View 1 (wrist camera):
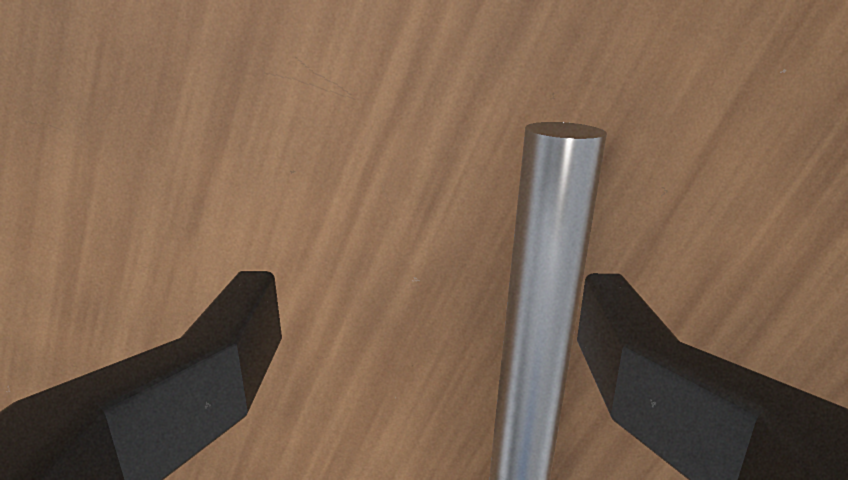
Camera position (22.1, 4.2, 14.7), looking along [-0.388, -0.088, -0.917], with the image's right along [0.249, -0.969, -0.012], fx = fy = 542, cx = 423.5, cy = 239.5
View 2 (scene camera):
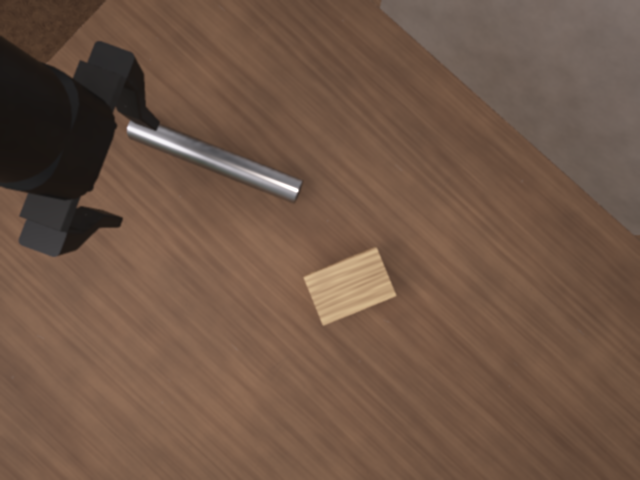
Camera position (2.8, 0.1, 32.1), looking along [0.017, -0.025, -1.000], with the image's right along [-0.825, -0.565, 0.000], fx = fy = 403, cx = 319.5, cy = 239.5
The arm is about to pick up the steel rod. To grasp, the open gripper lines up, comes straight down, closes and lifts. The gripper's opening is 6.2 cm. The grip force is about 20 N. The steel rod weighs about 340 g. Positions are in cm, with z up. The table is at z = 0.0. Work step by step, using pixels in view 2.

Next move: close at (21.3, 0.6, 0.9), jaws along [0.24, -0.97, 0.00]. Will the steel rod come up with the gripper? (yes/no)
Open fingertips: (106, 160) and (135, 87)
Their height above the table: 0.9 cm
Way in: clear.
Between the pads: nothing. They close 0.3 cm to the side of it.
Answer: no
